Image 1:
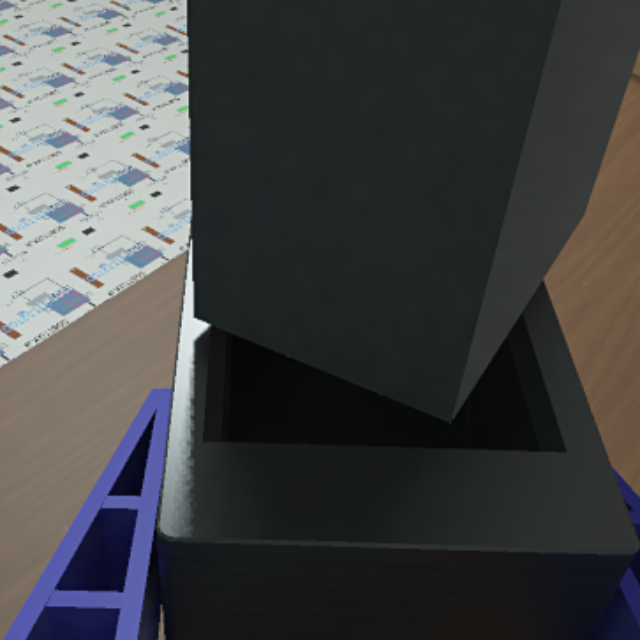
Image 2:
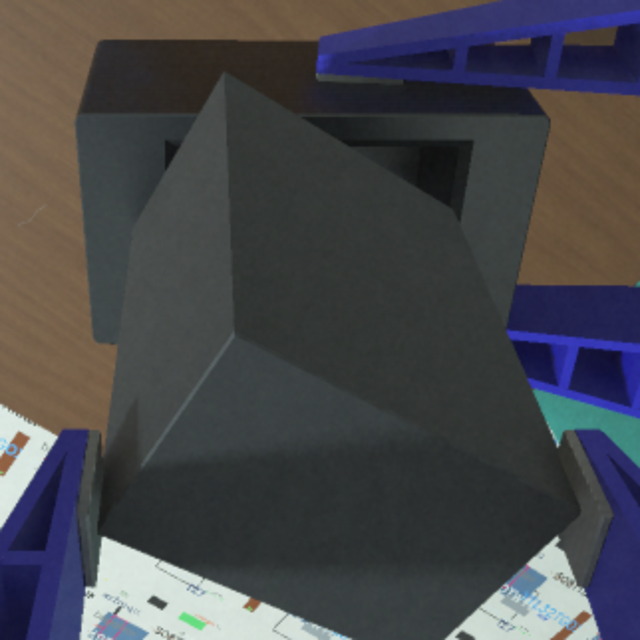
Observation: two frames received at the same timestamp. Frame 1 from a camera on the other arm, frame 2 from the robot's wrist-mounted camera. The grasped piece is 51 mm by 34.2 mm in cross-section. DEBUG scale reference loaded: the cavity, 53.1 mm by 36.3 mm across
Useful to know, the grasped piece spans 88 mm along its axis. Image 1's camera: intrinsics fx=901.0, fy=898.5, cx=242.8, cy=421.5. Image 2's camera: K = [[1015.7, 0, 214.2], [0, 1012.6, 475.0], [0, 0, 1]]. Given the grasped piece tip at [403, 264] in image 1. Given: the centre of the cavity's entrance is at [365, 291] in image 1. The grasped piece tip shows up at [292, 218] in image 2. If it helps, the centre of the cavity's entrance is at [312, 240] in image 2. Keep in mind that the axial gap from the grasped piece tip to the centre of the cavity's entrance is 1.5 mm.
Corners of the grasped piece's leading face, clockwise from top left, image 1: [193, 319], [371, 152], [583, 216], [450, 425]
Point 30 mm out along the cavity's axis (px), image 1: [397, 69]
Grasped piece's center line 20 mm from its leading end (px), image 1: [428, 125]
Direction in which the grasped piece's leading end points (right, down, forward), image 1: [-0.02, 0.71, 0.71]
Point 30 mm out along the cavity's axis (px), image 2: [326, 317]
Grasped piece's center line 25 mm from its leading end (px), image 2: [301, 280]
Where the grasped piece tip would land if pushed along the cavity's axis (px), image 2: [291, 214]
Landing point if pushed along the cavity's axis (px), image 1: [402, 273]

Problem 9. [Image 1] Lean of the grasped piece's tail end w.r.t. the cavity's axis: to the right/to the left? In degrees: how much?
0 degrees

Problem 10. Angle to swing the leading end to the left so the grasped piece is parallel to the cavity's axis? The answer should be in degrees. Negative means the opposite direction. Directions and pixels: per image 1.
0

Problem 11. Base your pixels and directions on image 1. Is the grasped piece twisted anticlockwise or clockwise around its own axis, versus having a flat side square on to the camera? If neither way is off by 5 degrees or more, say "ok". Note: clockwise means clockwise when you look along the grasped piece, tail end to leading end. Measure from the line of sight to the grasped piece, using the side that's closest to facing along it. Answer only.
Clockwise

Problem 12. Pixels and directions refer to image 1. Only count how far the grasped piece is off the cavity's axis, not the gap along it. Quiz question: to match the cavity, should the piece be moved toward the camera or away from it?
Toward it

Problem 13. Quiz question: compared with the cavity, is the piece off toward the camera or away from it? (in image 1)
Away from it

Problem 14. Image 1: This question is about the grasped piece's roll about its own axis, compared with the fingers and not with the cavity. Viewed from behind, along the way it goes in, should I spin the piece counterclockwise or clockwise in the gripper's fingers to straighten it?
counterclockwise

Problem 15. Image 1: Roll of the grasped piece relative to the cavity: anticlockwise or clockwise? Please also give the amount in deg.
30 degrees clockwise

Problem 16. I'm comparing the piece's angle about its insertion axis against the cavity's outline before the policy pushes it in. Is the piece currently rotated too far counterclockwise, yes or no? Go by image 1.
No.

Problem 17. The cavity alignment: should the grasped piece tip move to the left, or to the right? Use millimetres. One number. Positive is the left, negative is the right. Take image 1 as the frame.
4.5

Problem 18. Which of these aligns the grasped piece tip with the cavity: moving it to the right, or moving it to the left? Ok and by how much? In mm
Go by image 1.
4.5 mm left
